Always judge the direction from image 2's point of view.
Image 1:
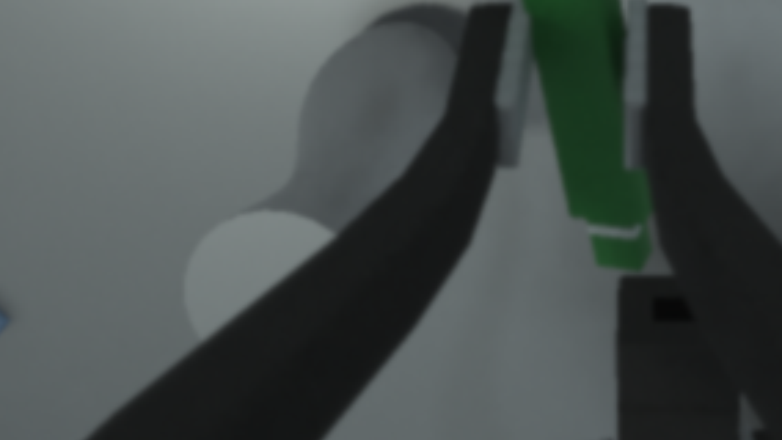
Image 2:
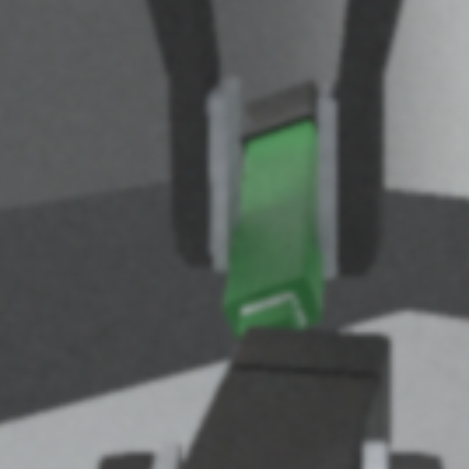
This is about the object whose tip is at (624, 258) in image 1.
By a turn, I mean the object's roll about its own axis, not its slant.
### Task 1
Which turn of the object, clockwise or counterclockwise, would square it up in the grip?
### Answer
Clockwise
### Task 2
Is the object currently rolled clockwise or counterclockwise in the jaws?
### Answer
Counterclockwise
